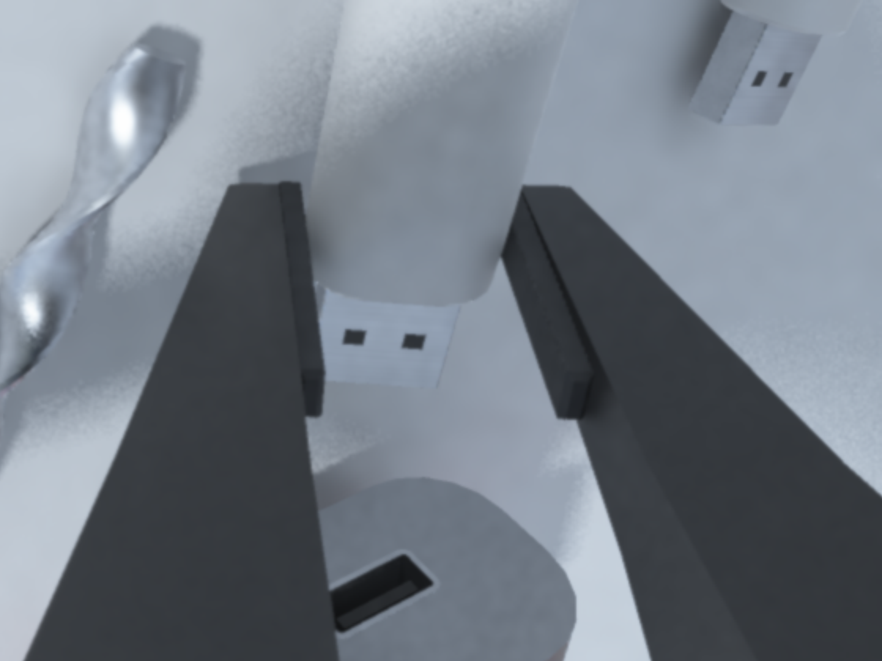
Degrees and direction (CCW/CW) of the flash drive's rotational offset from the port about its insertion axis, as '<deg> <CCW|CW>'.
33 CW

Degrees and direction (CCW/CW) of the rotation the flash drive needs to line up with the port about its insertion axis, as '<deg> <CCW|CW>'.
33 CCW

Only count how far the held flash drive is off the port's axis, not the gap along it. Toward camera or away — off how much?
3.2 mm away from the camera.

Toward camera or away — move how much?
3.2 mm toward the camera.

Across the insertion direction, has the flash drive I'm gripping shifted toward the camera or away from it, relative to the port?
It has shifted away from the camera.

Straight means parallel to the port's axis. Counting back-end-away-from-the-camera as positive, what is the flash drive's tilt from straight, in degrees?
-2 degrees

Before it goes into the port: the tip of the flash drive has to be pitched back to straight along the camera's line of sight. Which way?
Toward the lens

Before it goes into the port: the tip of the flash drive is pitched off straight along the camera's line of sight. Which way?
Away from the lens

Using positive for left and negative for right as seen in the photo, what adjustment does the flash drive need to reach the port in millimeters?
-3.6 mm

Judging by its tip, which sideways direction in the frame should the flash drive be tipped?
Right

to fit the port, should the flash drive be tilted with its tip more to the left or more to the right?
right
